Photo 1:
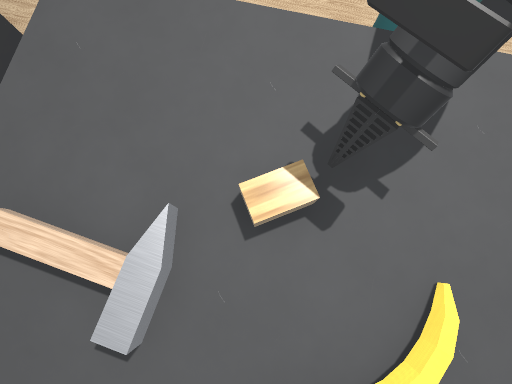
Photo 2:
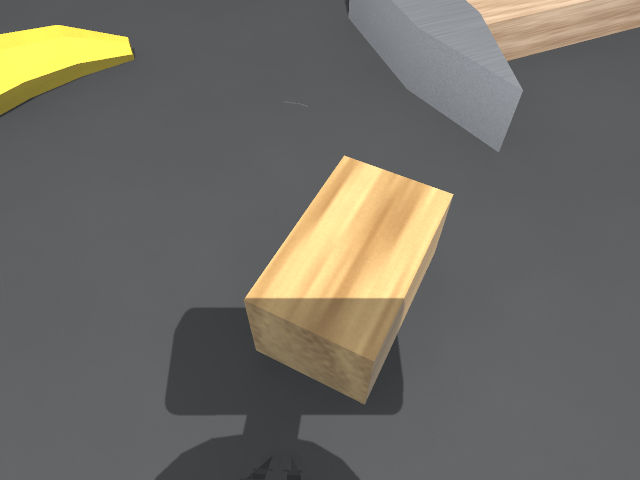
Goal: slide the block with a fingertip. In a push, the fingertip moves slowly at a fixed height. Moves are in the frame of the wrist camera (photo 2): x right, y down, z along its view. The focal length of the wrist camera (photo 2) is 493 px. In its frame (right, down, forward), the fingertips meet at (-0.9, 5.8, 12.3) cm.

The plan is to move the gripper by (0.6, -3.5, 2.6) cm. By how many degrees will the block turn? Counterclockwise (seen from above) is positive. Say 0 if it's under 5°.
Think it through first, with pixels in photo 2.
The push goes from (283, 474) to (311, 317).
In photo 2, it goes mostly up.
The center of mass is at (353, 272). Projected to the push's height, it's at (353, 277).
The push's line passes left of the center of mass.
Pushing up, left of the center of mass, turns it clockwise.
Answer: -9
